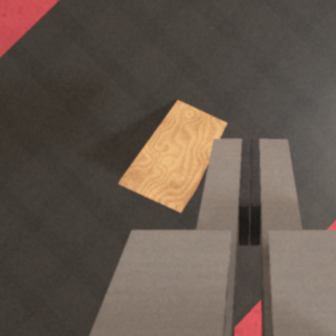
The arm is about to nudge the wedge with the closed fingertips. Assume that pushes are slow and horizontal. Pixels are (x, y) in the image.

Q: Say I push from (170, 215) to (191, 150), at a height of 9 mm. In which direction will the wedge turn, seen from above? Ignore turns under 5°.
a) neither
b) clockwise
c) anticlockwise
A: c
